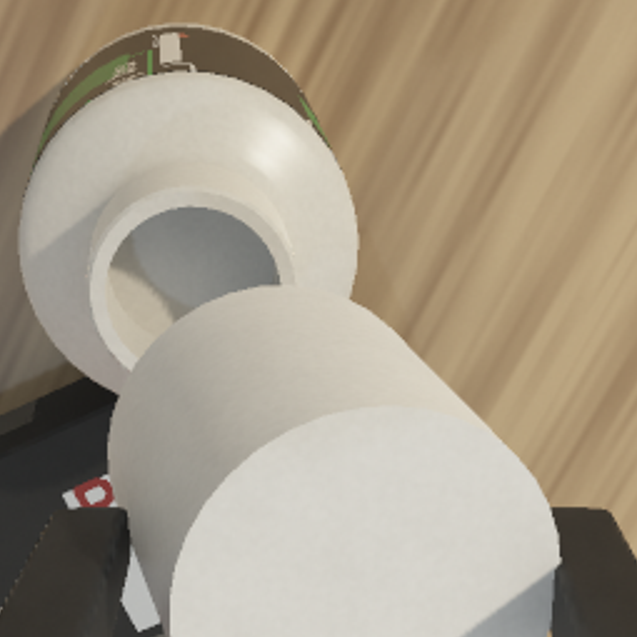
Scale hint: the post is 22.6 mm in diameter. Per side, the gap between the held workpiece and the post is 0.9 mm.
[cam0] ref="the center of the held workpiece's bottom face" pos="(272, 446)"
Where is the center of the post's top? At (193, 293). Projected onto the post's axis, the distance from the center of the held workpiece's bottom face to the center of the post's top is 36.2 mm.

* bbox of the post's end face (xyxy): [90, 191, 295, 391]
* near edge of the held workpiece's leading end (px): (253, 286)
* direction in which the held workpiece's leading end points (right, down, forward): [-0.25, -0.41, 0.88]
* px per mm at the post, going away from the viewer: 9.2
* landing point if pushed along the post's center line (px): (251, 327)

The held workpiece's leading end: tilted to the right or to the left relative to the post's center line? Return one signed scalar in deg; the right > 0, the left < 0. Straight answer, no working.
-9.0

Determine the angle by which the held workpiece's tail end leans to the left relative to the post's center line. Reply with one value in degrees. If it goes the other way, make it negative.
-9.0

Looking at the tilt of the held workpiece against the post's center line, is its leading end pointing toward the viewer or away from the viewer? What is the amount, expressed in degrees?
toward, 1.0°

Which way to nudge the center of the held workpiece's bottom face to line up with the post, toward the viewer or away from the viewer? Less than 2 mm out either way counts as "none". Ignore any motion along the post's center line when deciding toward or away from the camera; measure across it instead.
toward

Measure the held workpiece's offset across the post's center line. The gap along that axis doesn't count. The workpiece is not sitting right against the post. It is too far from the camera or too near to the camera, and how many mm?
Too far from the camera, by 4 mm.
